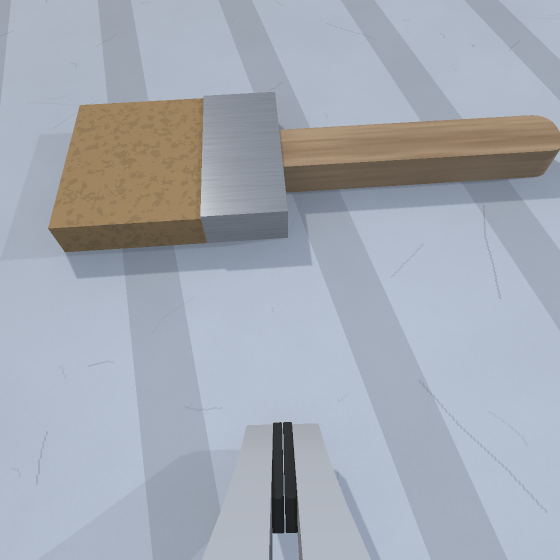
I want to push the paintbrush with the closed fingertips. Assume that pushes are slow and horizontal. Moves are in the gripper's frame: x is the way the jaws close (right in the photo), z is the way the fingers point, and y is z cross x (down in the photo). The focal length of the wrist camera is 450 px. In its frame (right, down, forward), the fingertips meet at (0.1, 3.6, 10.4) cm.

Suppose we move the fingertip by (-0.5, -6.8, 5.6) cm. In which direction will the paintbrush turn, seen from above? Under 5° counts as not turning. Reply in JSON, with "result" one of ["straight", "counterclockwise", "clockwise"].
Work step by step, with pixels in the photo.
The push goes from (282, 436) to (260, 167).
In the photo, it goes mostly up.
The center of mass is at (261, 161).
The push's line passes through the center of mass.
Pushing up, through the center of mass, slides it with almost no turn.
Answer: {"result": "straight"}

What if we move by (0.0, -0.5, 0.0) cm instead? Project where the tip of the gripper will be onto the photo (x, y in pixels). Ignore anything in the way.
(282, 416)
